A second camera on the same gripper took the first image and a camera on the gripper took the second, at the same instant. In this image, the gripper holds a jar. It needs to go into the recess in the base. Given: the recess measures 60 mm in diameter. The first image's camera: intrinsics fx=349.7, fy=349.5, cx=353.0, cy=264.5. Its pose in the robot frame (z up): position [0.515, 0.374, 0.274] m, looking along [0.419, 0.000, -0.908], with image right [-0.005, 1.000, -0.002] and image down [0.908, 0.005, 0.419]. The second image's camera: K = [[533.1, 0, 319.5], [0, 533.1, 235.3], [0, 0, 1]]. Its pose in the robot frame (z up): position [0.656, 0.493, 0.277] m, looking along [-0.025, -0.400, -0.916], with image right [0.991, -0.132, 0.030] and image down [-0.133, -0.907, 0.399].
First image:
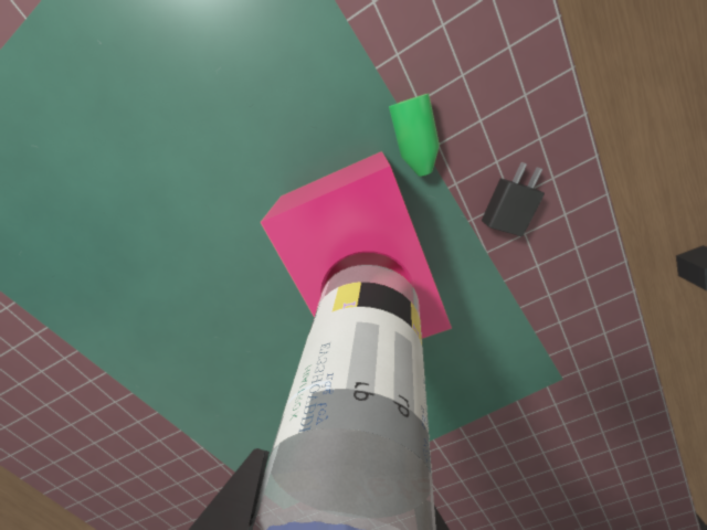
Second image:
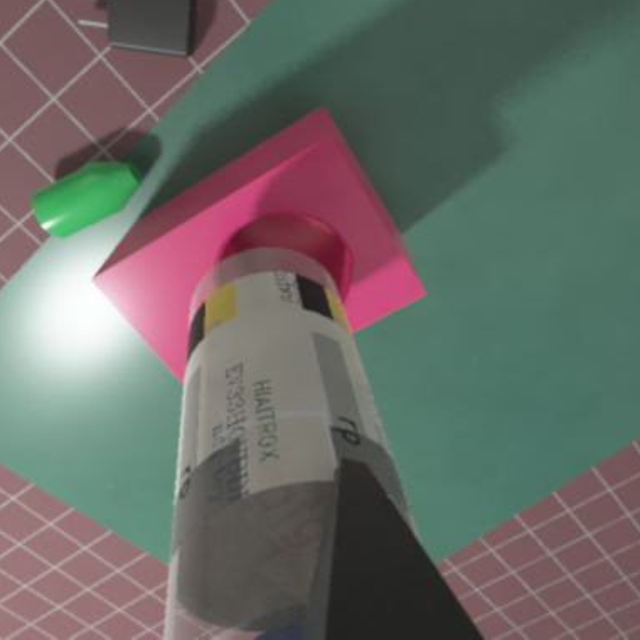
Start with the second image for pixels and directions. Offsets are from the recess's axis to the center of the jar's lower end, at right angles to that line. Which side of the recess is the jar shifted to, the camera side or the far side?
The far side, 1.4 mm.
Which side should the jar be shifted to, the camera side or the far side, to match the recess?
The camera side, 1.4 mm.
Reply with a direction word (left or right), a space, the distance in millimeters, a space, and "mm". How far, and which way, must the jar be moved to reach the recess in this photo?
right 7.0 mm
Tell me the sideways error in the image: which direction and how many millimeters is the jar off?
Left, 7.0 mm
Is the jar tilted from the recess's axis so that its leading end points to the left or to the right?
left
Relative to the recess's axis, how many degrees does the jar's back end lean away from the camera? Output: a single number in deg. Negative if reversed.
4
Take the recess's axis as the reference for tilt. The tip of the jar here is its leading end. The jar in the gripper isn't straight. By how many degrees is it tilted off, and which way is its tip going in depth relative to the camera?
4°, tip toward the camera
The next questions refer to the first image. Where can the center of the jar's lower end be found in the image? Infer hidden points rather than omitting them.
(369, 304)
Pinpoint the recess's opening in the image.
(367, 294)
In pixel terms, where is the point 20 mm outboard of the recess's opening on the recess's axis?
(368, 310)
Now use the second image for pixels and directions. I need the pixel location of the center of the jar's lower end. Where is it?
(265, 308)
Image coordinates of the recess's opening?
(285, 277)
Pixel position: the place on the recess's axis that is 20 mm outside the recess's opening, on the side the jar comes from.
(284, 300)
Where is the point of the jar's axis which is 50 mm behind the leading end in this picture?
(277, 401)
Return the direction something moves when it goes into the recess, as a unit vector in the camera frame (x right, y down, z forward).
[-0.03, -0.40, 0.92]
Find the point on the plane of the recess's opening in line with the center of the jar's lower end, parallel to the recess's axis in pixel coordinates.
(269, 278)
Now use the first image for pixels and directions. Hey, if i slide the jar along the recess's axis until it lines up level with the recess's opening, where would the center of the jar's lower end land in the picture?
(368, 285)
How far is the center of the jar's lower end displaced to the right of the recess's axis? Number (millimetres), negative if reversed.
1.0
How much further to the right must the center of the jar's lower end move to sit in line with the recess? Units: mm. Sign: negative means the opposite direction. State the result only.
-1.0
